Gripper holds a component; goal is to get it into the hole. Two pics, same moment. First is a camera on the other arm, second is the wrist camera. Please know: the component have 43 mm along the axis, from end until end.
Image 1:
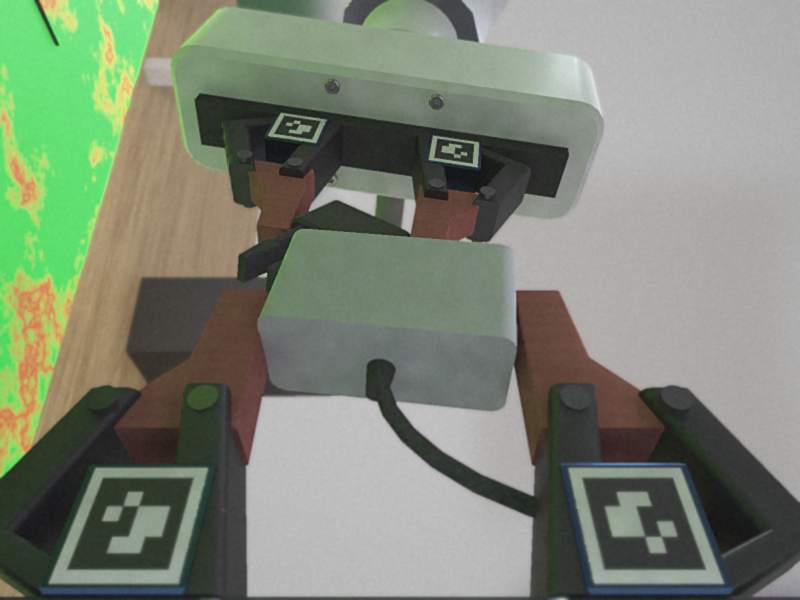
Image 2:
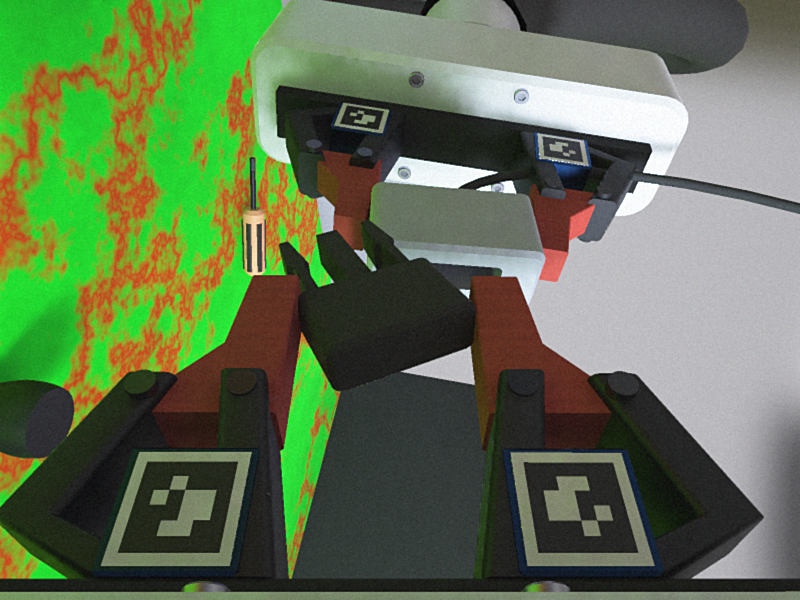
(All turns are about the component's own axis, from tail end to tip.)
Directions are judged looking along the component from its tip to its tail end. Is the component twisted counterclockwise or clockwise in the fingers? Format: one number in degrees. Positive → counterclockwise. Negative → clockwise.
-5

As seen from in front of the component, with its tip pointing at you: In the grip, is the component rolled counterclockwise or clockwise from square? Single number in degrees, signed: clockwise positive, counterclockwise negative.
5

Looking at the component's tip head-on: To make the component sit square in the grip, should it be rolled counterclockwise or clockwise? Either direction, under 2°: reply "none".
Counterclockwise
